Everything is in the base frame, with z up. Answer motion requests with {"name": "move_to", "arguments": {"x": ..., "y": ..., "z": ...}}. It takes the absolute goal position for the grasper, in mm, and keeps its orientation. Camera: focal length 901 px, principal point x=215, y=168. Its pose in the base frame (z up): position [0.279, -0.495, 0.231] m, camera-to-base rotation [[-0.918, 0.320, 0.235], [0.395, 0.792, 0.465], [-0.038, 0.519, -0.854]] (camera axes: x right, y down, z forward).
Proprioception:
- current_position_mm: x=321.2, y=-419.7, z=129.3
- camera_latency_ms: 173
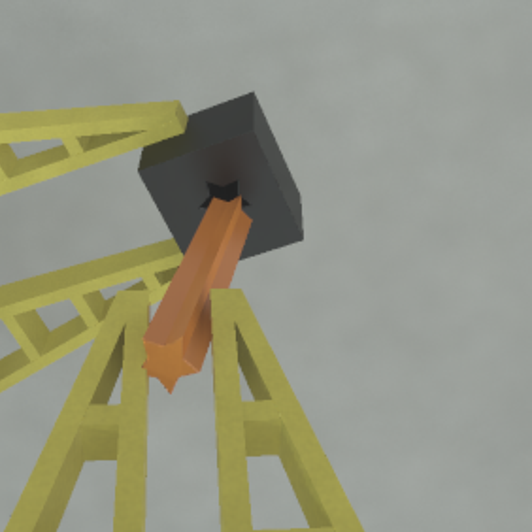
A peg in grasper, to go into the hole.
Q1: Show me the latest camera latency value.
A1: 173 ms
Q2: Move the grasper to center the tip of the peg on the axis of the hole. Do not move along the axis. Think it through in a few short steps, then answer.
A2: Now at x=321.2, y=-419.7, z=129.3
Move by x=0.6, y=-1.4, z=0.0
x: 321.2 + 0.6 = 321.8
y: -419.7 - 1.4 = -421.1
z: 129.3 + 0.0 = 129.3
Answer: {"name": "move_to", "arguments": {"x": 321.8, "y": -421.1, "z": 129.3}}
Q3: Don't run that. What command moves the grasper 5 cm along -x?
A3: {"name": "move_to", "arguments": {"x": 271.2, "y": -419.7, "z": 129.3}}
